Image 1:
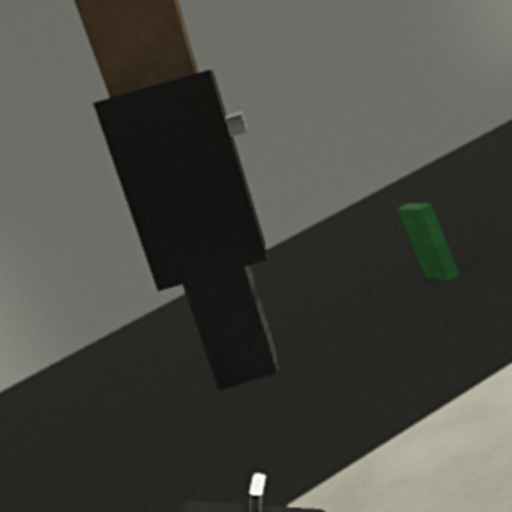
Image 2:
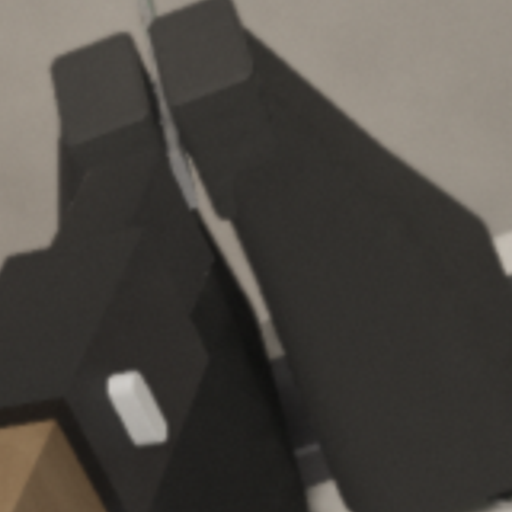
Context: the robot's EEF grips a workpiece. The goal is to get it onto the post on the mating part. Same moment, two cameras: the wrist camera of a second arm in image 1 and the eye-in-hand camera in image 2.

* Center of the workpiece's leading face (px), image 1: (248, 369)
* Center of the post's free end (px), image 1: (257, 484)
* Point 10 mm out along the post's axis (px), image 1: (265, 398)
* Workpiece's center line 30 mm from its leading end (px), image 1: (159, 94)
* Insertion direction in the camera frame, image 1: [-0.11, 0.94, 0.32]
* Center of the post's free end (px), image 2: (184, 183)
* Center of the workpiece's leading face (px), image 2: (152, 212)
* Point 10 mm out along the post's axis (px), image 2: (197, 244)
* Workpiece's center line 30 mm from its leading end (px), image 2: (31, 469)
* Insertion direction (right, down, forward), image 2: [-0.06, -0.57, 0.82]
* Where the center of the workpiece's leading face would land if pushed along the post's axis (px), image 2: (140, 144)
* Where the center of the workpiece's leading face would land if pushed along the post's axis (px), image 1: (240, 464)
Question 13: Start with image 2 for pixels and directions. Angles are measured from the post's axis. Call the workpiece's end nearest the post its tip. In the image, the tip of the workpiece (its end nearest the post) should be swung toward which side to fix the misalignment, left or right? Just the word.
left
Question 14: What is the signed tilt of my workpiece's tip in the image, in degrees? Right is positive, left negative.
21.4°
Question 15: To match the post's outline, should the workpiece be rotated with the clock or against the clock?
with
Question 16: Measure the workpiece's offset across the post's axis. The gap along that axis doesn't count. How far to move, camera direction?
4 mm away from the camera.
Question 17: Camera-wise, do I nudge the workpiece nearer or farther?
farther
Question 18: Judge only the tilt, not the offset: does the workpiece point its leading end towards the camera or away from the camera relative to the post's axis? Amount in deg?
Towards, 2.7°
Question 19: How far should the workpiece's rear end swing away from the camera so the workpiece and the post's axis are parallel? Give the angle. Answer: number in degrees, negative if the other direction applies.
-2.7
